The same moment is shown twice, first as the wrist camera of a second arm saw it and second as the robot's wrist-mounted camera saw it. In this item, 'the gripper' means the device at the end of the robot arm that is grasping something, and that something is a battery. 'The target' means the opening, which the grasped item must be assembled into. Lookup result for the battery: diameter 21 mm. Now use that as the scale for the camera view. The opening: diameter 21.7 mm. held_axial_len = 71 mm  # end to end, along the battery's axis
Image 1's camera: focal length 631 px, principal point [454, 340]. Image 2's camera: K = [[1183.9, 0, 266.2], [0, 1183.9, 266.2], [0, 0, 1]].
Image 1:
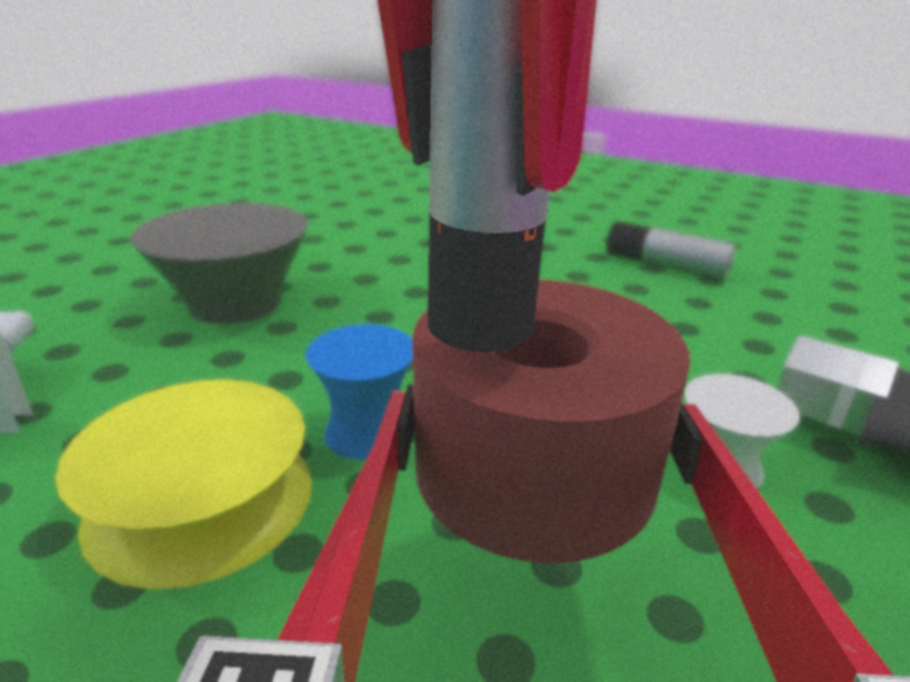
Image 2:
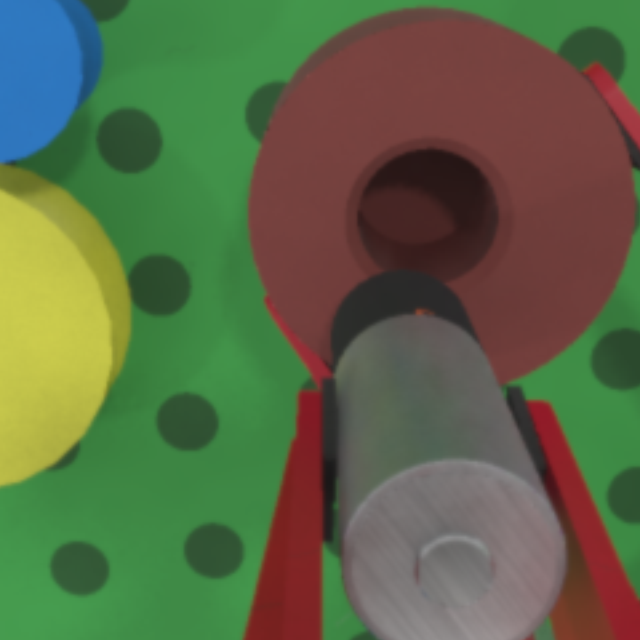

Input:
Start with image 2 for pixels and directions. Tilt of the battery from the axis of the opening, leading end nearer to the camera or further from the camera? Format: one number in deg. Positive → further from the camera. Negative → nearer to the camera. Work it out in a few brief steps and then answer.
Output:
If it were straight, the battery would be seen about 19° from end-on
It's seen about 18° from end-on
Its back end leans 19 - 18 = 1° nearer to the camera, so its leading end points further from the camera
Answer: 1
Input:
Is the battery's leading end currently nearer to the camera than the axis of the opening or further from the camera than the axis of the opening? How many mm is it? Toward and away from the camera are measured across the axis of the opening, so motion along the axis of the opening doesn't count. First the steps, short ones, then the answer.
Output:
Image 2: leading end at [400, 336], opening at [428, 221]
Image 1: leading end at [480, 325], opening at [540, 335]
Let g be the gap along the axis, d the offset away from image 2's camera, and s the offset to the right in image 2
s ≈ -8.2 mm
In image 2 it looks 15.1 mm out along the axis: 0.24 g + 0.97 d + 0.09 s = 15.1
In image 1 it looks 0.8 mm out along the axis: 0.87 g - 0.48 d - 0.13 s = 0.8
Solving: g = 7.7 mm, d = 14.4 mm
Answer: Further, 14.4 mm
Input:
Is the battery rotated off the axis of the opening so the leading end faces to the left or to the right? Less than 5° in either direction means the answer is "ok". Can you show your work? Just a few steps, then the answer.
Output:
Leading end at [400, 336]
50 mm back along its center line: [432, 476]
If it were straight, that would be at [425, 483]
The difference has a component of 8.7 px to the right
At about 9.18 px/mm, that's 8.7 / 9.18 = 0.9 mm
Its back end leans asin(0.9 / 50) = 1° that way, so its leading end points to the left
Answer: ok
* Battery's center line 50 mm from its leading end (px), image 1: [498, 48]
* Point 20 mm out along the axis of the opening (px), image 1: [548, 249]
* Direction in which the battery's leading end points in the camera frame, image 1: [-0.04, 0.86, 0.51]
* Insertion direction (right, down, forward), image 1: [-0.01, 0.86, 0.51]
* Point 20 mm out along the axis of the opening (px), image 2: [440, 254]
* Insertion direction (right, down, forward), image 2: [0.05, -0.26, 0.96]
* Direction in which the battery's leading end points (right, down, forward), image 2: [0.04, -0.25, 0.97]
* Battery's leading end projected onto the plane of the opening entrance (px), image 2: [397, 320]
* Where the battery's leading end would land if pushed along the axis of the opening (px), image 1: [478, 358]
